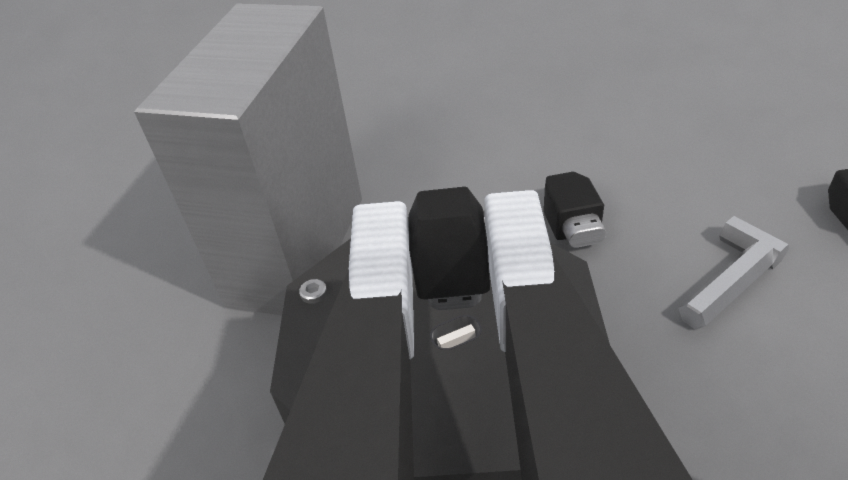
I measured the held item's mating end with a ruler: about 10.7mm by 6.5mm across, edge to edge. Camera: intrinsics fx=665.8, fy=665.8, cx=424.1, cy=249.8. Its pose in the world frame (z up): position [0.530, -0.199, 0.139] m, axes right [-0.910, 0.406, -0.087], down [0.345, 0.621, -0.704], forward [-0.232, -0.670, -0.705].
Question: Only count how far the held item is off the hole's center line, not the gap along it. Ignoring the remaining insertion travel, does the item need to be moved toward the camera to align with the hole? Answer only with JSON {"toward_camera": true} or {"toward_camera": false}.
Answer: {"toward_camera": false}

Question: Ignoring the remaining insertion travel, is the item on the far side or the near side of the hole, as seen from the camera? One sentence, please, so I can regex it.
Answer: It is on the near side.

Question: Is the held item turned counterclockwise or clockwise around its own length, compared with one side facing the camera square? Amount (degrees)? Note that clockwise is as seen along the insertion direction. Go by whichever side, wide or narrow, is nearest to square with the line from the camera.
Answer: Clockwise, 1°

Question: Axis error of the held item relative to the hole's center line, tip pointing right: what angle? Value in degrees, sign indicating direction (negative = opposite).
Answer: +1

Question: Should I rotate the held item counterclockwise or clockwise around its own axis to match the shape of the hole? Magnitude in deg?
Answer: Counterclockwise, 22°

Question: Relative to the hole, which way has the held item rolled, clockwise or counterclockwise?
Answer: Clockwise

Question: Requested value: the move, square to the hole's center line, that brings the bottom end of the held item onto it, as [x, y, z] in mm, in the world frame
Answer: [-1.7, -5.3, 0.0]

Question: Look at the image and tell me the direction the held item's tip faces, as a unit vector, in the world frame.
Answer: [-0.02, 0.02, -1.00]

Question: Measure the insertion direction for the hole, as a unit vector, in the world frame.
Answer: [0.00, 0.00, -1.00]

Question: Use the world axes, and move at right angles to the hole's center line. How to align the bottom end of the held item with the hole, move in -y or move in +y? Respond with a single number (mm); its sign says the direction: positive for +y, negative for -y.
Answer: -5
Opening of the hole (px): [455, 332]
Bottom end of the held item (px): [454, 297]
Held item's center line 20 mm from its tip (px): [446, 223]
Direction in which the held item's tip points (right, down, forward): [0.11, 0.71, 0.70]
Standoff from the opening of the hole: 18 mm
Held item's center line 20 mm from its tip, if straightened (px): [448, 223]
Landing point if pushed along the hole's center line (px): [459, 352]
